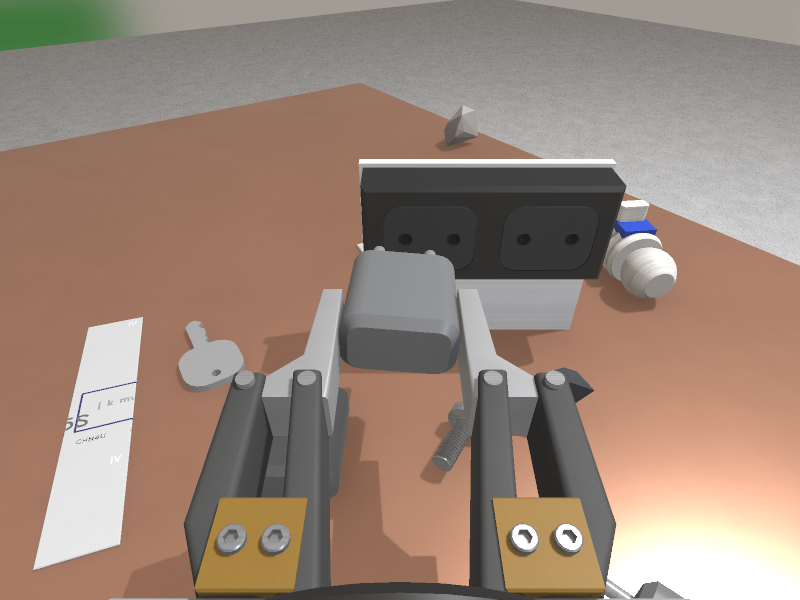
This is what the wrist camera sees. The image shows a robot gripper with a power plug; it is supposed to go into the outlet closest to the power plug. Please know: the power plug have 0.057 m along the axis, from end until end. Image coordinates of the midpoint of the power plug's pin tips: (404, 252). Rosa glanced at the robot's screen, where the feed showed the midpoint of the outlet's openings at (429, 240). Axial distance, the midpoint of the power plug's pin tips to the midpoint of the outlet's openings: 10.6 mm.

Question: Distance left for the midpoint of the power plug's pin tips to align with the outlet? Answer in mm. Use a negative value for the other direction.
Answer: -9.7
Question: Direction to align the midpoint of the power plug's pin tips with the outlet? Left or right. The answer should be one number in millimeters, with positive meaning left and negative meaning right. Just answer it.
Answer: -9.7
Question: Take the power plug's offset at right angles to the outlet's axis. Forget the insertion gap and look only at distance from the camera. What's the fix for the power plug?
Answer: Move it away from the camera.
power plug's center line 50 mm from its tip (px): (399, 336)
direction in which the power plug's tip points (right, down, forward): [0.04, -0.57, 0.82]
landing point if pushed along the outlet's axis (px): (404, 237)
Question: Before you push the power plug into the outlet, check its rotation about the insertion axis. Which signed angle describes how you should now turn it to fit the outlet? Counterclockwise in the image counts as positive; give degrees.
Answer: +4°
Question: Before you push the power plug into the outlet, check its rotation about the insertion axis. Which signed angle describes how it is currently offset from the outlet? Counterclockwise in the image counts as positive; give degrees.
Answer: -4°
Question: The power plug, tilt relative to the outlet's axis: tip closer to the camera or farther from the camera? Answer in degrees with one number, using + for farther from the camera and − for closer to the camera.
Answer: 3
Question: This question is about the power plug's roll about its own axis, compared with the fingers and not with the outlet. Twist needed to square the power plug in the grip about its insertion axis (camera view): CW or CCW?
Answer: CCW
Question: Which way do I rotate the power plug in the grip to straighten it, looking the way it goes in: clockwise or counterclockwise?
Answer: counterclockwise
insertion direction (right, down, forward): [0.00, -0.62, 0.78]
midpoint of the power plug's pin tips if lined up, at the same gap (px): (430, 254)
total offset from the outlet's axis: 9.8 mm
